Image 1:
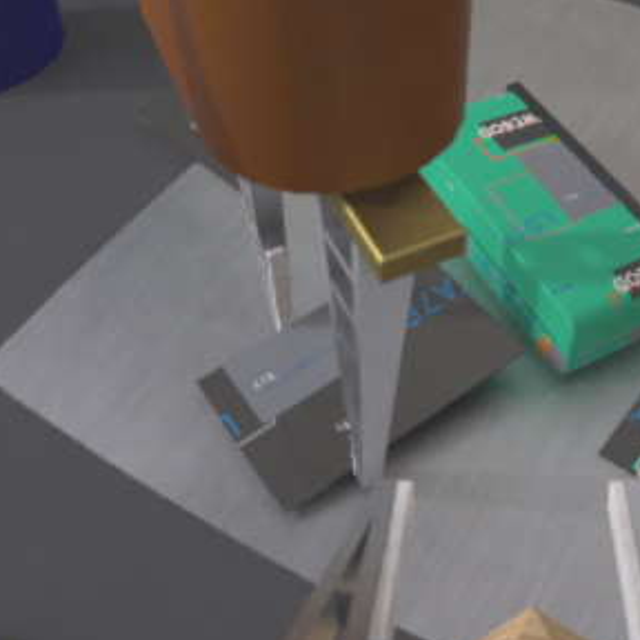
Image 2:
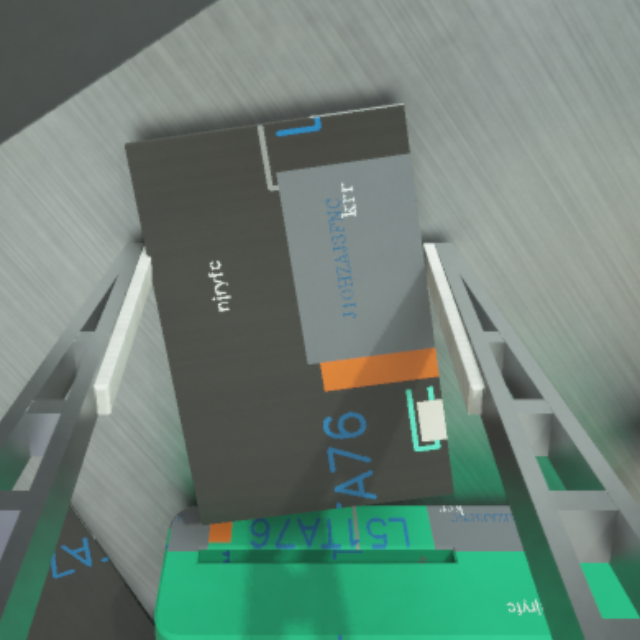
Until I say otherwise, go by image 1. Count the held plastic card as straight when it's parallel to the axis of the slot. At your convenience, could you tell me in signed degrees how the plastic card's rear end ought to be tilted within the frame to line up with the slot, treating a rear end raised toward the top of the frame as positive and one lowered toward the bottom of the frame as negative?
+11°
